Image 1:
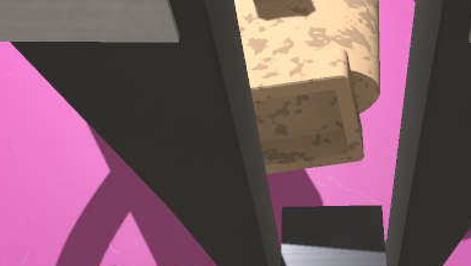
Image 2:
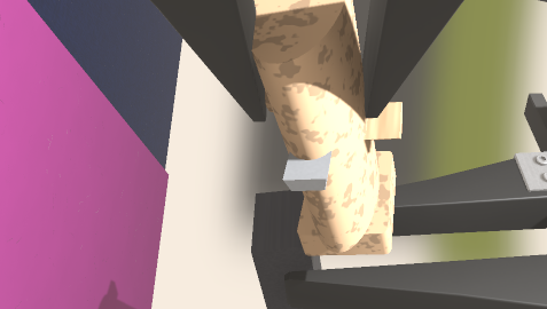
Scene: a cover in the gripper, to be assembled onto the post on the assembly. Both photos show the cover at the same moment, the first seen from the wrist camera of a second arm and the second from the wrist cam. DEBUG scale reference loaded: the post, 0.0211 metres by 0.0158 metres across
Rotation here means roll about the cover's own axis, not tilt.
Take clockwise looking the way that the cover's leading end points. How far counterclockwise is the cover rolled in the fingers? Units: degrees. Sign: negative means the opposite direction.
-10

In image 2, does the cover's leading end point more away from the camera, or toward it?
away

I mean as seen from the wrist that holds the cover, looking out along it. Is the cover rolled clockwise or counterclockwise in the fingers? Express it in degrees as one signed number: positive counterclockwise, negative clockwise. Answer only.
-10
